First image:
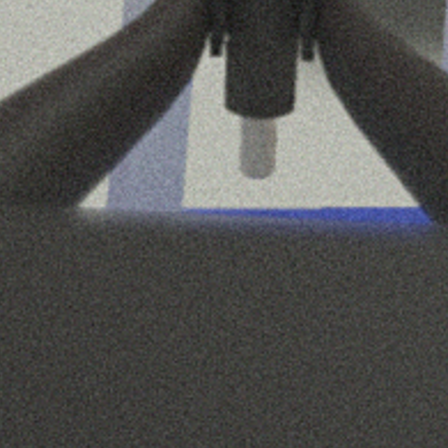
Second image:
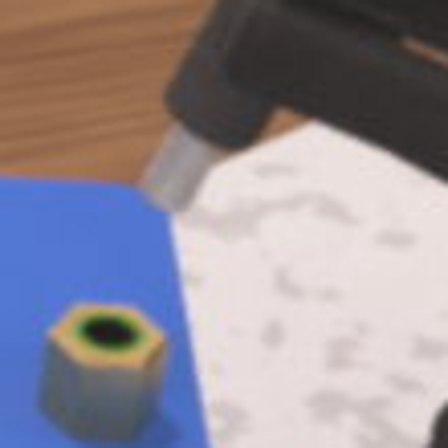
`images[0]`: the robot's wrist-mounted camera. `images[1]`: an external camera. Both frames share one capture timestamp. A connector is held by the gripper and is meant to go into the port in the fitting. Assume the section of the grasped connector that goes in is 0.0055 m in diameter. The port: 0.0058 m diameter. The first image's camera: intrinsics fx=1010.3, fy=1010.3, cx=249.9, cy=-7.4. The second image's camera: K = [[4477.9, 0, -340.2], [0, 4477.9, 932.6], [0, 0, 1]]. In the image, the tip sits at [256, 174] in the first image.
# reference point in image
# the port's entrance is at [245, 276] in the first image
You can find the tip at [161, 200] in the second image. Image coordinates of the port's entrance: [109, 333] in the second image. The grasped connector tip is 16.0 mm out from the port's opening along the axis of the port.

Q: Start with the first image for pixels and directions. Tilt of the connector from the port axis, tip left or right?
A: Right

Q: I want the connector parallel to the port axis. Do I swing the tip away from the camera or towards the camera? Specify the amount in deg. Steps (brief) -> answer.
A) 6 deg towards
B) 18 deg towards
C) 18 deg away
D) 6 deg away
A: If it were straight, the connector would be seen about 83° from end-on
It's seen about 65° from end-on
Its rear end leans 83 - 65 = 18° towards the camera, so its tip points away from the camera
=> B

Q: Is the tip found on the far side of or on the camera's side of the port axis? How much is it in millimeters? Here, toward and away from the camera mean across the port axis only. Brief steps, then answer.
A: The first image: tip at [256, 174], port at [245, 276]
The second image: tip at [161, 200], port at [109, 333]
Let g be the gap along the axis, d the offset away from the first image's camera, and s the offset to the right in the first image
s ≈ 0.5 mm
In the first image it looks 14.9 mm out along the axis: 0.98 g + 0.22 d = 14.9
In the second image it looks 2.9 mm across the axis (right is positive): -1.0 d - 0.05 s = 2.9
Solving: g = 15.9 mm, d = -2.9 mm
=> 2.9 mm to the camera's side
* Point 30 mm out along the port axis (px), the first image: [260, 79]
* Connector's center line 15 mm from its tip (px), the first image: [260, 80]
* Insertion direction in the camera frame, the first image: [-0.08, 1.00, -0.05]
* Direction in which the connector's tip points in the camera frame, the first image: [-0.04, 0.96, 0.26]
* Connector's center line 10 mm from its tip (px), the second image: [206, 124]
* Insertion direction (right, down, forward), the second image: [-0.07, 0.75, 0.66]
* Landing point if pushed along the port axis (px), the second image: [138, 333]
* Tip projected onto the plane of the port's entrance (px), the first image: [248, 281]

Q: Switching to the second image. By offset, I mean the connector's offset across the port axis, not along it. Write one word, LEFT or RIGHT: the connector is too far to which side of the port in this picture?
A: RIGHT

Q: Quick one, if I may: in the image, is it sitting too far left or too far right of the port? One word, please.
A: right
